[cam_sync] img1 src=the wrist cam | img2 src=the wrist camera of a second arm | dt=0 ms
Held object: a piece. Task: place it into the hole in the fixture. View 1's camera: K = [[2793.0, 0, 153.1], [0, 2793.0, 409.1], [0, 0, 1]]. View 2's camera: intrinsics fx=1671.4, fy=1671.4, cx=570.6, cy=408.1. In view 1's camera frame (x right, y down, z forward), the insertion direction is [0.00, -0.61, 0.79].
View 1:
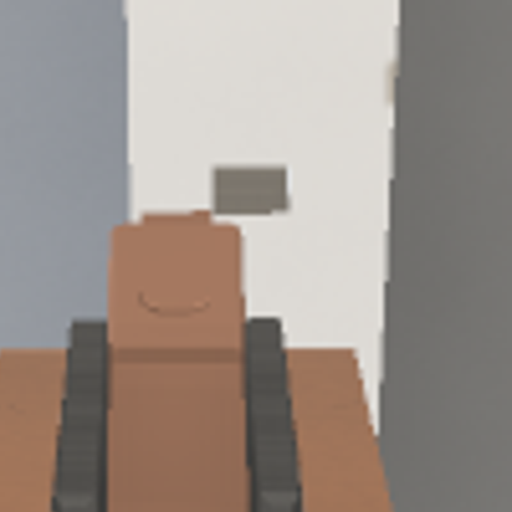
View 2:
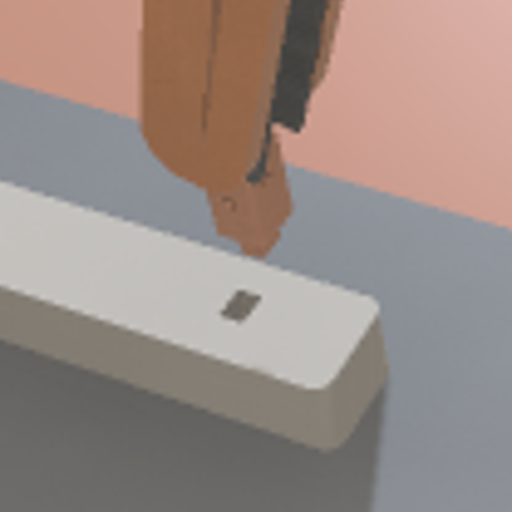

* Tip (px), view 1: [175, 231]
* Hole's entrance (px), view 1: [250, 190]
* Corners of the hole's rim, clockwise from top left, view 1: [212, 166], [289, 165], [288, 213], [212, 214]
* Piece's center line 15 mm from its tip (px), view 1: [176, 369]
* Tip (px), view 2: [261, 245]
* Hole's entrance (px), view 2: [240, 306]
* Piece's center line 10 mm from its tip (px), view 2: [248, 191]
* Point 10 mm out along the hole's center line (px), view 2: [227, 254]
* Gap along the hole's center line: 8 mm
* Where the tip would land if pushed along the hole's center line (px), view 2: [270, 284]
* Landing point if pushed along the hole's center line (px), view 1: [175, 167]
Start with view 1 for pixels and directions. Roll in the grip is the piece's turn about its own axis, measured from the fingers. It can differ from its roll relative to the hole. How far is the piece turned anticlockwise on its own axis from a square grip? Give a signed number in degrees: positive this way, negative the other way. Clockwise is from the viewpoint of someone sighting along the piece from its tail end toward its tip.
0
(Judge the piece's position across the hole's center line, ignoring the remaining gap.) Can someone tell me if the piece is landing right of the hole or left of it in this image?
It's landing left of it.
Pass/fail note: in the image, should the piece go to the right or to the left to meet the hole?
To the right
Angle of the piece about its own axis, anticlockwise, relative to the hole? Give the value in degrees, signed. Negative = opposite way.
0
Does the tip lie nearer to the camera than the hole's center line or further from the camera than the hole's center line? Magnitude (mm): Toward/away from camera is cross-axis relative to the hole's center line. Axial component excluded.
2 mm nearer
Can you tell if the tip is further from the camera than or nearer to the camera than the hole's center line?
Nearer
